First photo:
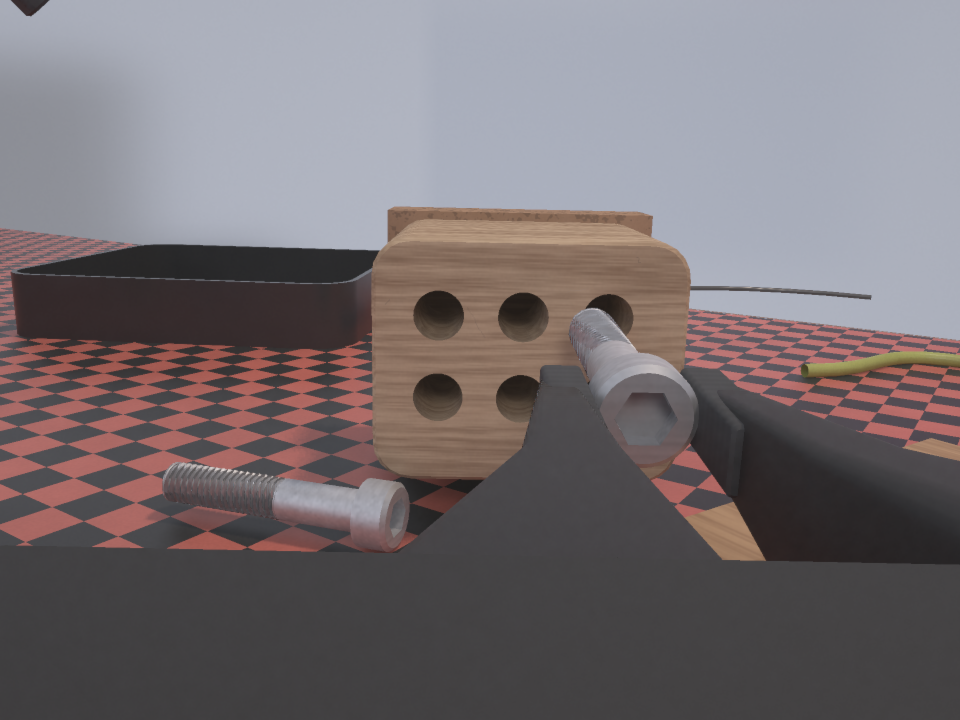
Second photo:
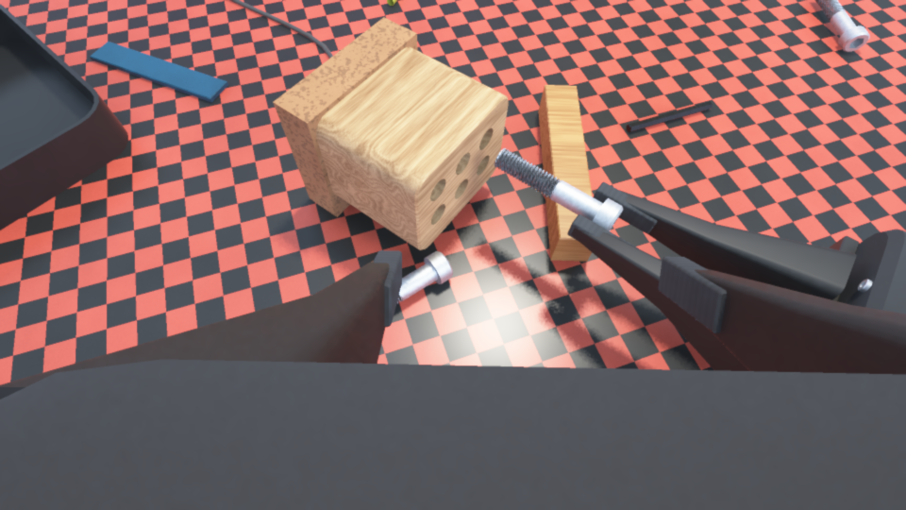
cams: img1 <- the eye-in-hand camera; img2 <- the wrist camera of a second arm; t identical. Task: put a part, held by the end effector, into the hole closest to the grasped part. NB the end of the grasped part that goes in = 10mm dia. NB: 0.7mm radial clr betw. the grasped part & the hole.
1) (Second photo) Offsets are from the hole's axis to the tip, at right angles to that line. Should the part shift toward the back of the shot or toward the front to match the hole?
Toward the back
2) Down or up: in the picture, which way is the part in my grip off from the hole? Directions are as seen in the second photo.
down
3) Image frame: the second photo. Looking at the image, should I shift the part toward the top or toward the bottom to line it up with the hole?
Shift it toward the top of the image.
